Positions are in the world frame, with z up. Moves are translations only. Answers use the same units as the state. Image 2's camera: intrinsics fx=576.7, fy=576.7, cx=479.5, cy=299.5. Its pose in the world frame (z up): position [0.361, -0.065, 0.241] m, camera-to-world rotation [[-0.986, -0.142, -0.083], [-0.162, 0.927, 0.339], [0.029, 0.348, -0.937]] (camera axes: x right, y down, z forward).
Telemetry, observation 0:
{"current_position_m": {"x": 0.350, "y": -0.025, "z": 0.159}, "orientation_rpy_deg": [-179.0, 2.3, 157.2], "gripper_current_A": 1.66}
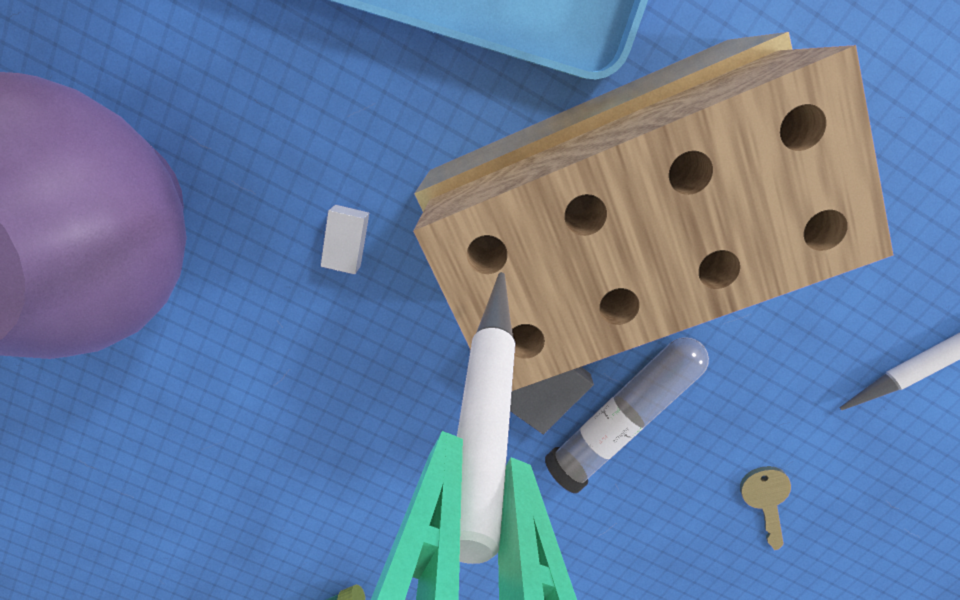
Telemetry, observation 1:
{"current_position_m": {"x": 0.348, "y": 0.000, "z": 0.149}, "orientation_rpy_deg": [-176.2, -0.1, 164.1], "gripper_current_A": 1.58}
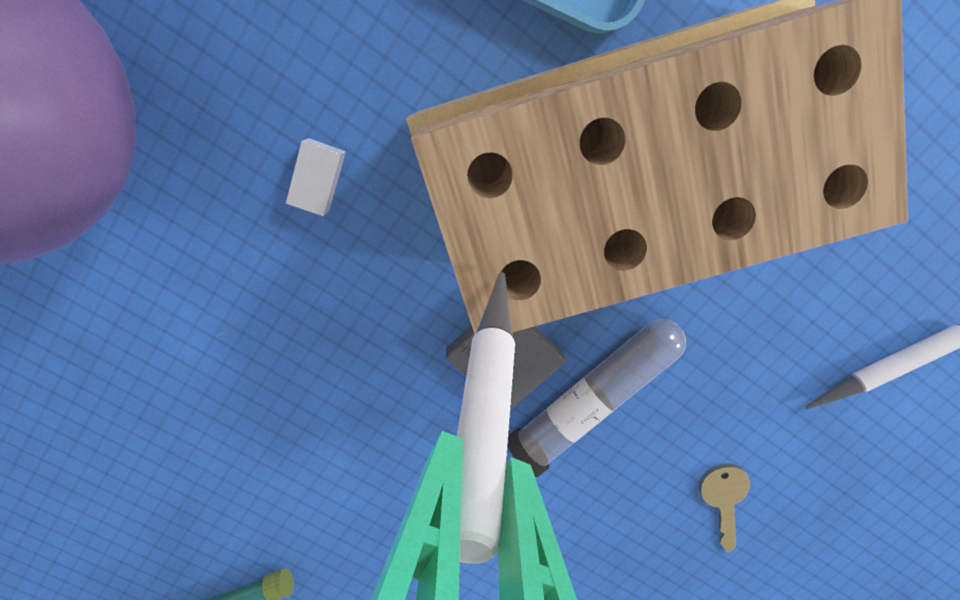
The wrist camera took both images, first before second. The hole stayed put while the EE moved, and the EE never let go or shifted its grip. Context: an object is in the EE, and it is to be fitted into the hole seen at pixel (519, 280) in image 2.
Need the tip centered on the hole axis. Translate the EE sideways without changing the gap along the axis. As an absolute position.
{"x": 0.342, "y": 0.002, "z": 0.149}
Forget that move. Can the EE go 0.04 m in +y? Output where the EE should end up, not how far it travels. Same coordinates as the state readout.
{"x": 0.348, "y": 0.040, "z": 0.149}
